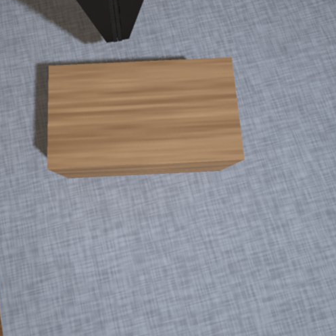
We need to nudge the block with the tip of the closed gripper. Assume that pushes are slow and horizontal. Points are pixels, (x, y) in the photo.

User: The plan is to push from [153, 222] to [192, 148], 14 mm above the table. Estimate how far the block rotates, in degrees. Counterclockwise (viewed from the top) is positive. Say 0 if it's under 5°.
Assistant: 24
